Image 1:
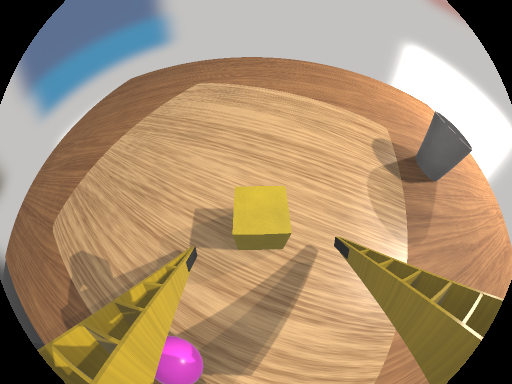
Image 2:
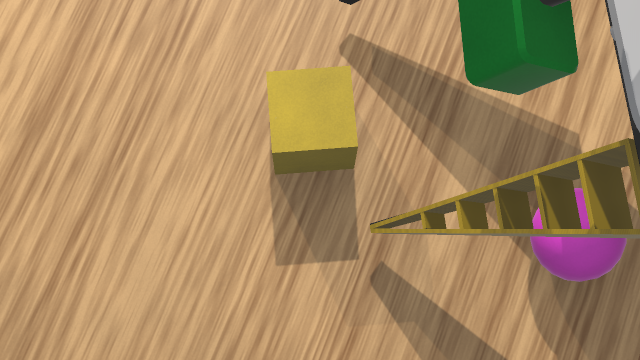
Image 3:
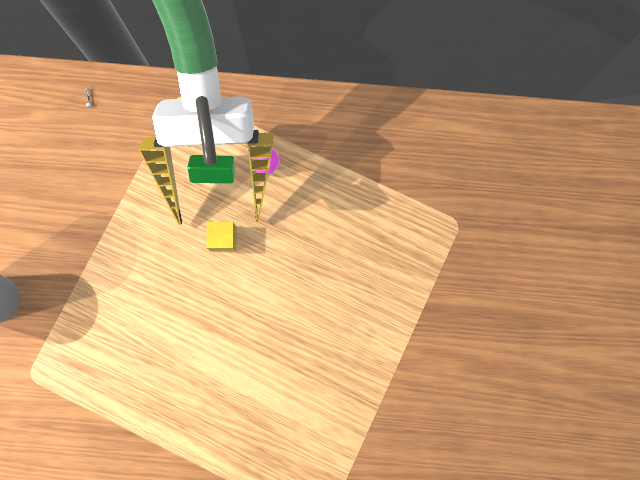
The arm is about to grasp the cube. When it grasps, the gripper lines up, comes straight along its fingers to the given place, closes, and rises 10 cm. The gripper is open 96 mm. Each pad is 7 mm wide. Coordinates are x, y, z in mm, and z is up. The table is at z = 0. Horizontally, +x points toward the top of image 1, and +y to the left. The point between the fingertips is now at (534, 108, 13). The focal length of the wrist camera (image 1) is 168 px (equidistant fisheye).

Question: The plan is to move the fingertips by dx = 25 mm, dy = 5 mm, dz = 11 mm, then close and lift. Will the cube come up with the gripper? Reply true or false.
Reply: true
